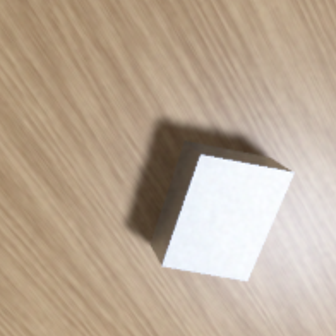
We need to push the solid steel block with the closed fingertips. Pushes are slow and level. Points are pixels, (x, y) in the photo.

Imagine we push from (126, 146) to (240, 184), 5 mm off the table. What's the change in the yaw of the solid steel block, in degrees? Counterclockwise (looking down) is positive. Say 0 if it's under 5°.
-59

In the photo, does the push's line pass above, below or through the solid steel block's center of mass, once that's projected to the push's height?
Above it

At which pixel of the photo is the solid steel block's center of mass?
(216, 211)

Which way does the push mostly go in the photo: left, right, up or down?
right
